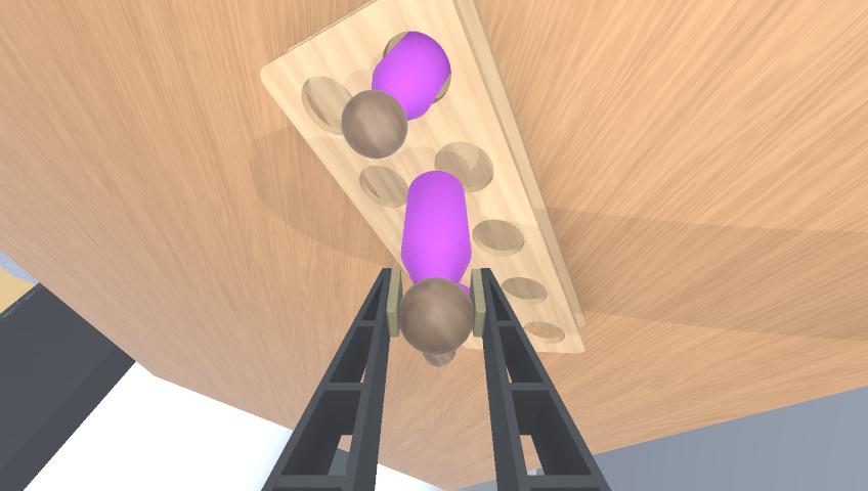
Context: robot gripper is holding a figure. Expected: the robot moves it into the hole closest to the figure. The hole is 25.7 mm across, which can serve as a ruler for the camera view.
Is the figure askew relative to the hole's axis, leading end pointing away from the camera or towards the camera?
away

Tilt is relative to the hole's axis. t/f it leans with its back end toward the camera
true

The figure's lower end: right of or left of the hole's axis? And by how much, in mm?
left, 5.8 mm

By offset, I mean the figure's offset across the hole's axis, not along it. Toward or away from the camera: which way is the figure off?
Toward the camera

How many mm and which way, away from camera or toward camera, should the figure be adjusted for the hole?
3.4 mm away from the camera.

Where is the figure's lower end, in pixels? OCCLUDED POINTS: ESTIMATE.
(436, 195)

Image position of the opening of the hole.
(463, 168)

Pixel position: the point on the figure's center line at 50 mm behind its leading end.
(436, 296)

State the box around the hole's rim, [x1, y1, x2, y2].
[434, 142, 493, 192]

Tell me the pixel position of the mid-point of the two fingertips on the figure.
(436, 281)

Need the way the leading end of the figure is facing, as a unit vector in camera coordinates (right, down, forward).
[0.00, -0.63, 0.78]

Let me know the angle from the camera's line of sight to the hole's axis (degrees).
38°

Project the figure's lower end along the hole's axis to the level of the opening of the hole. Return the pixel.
(453, 157)
